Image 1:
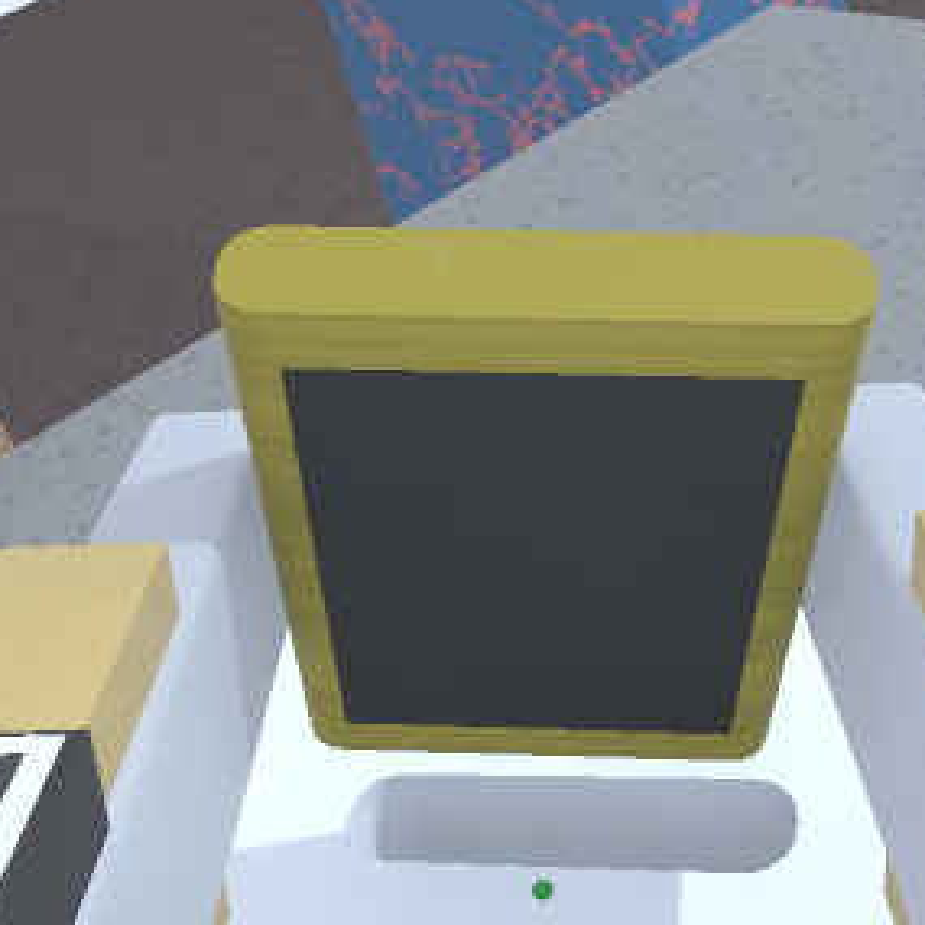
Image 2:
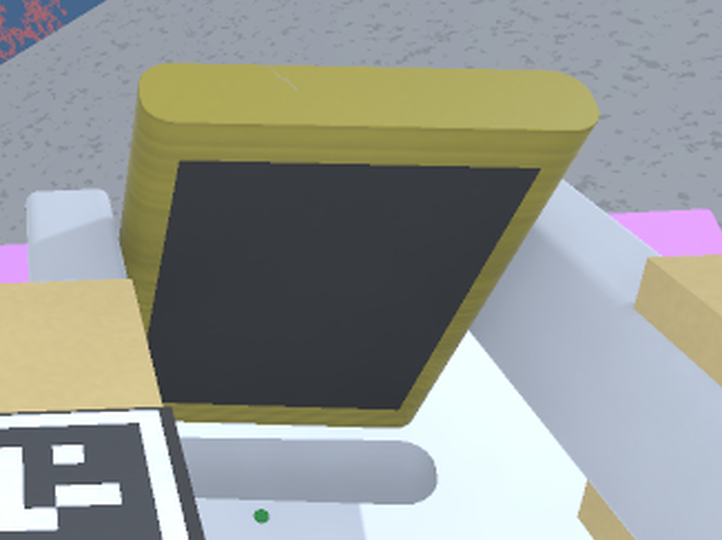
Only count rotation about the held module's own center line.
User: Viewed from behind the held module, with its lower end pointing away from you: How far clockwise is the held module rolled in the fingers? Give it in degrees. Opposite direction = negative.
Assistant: 3
